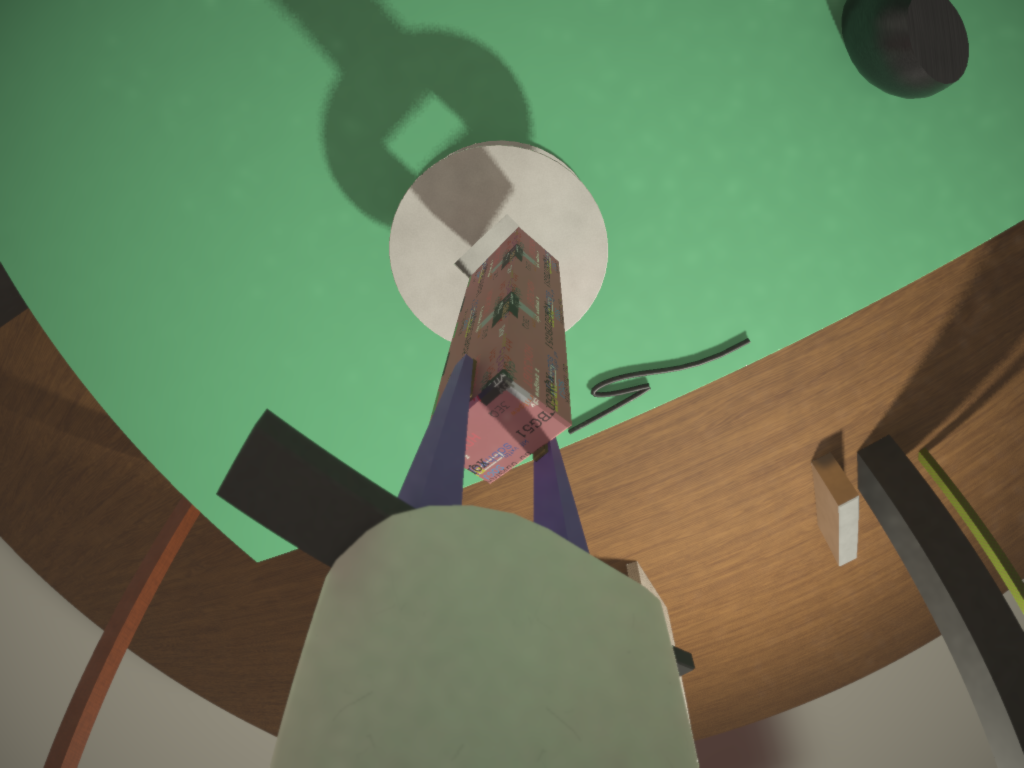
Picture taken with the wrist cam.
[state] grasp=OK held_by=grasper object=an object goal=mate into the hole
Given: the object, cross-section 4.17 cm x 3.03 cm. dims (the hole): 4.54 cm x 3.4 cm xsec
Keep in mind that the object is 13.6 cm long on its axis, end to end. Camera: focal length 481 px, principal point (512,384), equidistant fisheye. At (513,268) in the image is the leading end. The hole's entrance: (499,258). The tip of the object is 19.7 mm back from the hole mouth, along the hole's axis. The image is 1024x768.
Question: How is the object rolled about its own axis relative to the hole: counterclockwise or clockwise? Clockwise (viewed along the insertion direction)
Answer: counterclockwise
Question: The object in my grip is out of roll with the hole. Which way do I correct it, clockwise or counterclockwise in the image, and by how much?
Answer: Clockwise, by 4°.
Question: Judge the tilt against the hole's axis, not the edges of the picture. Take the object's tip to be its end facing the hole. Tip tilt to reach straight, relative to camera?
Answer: 6° away from the camera.
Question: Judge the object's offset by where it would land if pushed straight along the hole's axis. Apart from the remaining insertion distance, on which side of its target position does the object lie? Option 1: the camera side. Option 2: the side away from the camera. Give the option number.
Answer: 1
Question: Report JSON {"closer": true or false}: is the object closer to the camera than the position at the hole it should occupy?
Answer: {"closer": true}
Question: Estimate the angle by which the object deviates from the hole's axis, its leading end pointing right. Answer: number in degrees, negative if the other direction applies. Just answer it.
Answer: 1
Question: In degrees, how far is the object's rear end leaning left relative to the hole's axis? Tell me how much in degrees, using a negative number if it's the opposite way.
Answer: 1
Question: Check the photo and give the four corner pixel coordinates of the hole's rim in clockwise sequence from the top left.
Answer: (453,264), (507,213), (546,253), (492,300)
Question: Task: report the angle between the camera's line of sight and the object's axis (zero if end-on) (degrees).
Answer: 24
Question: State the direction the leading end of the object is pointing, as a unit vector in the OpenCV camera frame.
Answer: [0.05, -0.61, 0.79]
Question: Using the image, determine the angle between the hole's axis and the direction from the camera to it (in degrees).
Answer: 18
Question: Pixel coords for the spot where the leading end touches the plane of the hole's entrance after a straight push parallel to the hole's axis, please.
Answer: (514,257)
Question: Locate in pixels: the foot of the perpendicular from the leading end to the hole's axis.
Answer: (498,268)
